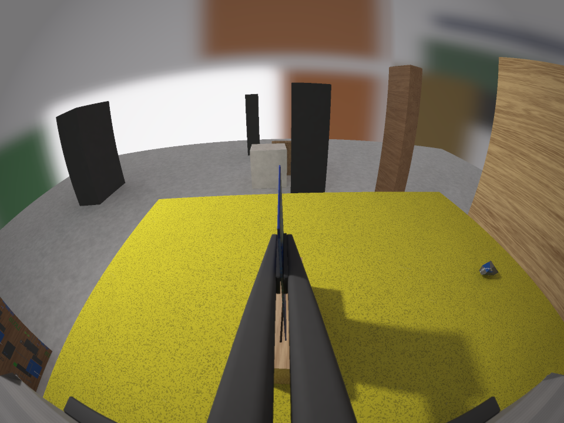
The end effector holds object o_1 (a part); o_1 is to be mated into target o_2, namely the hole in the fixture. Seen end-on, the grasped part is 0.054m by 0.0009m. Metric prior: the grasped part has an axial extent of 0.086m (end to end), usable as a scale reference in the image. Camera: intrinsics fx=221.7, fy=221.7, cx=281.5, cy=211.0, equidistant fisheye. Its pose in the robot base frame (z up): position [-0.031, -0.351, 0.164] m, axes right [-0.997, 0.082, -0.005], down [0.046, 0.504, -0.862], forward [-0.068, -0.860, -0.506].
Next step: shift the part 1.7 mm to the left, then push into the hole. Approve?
Not yet. Swing the part's rear end 3° further from the camera, pivoting on its leading end. Twist it 3° clockwise, as seen from its rear end. Then make that move, and guide it straight in.

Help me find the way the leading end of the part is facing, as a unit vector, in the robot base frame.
[-0.04, -0.05, -1.00]

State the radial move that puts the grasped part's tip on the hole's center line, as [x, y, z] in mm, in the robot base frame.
[1.7, -0.2, 0.0]

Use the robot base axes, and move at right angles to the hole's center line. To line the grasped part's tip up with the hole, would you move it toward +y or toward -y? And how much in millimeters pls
-y, 0.2 mm
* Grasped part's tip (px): [285, 304]
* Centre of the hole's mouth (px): [282, 307]
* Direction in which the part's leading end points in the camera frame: [0.04, 0.83, 0.55]
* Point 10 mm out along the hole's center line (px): [282, 298]
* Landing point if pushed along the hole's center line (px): [285, 307]
